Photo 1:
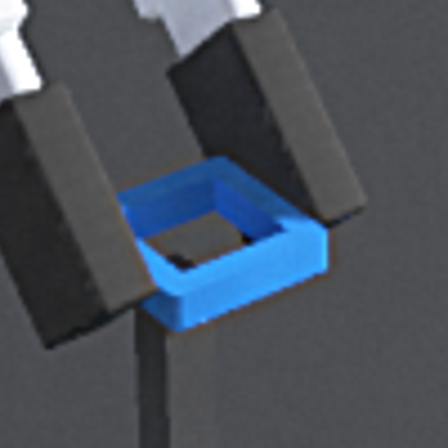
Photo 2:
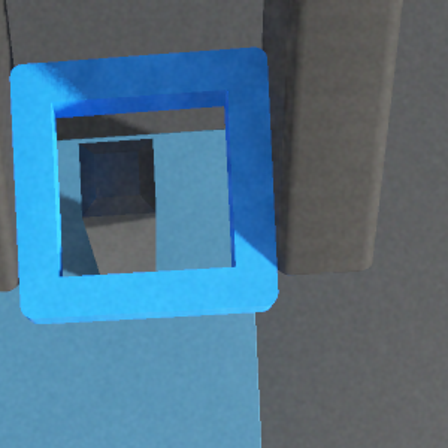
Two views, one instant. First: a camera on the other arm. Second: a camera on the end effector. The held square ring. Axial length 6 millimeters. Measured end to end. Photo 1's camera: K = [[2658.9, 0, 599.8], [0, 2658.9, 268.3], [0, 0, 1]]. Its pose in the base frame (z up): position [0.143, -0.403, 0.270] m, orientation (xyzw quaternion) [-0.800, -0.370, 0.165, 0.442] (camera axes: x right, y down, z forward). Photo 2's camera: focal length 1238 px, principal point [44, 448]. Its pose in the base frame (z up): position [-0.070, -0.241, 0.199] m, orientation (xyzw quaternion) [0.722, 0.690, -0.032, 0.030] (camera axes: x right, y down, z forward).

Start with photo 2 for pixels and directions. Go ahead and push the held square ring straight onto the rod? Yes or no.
Yes. It's lined up and straight, so guide it straight on.
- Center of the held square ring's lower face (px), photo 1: [199, 259]
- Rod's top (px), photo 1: [172, 265]
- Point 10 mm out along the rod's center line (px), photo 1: [170, 200]
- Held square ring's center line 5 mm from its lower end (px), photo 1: [198, 226]
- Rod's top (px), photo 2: [116, 174]
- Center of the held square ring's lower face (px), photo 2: [143, 196]
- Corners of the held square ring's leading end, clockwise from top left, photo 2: [15, 82], [261, 64], [273, 311], [27, 325]
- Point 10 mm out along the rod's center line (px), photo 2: [113, 150]
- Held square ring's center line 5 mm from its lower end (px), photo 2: [142, 185]
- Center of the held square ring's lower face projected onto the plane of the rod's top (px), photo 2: [143, 199]
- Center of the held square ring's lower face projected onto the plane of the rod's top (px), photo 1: [199, 268]

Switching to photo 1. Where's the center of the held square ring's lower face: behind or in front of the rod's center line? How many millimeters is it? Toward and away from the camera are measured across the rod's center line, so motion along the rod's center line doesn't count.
In front, 0.7 mm
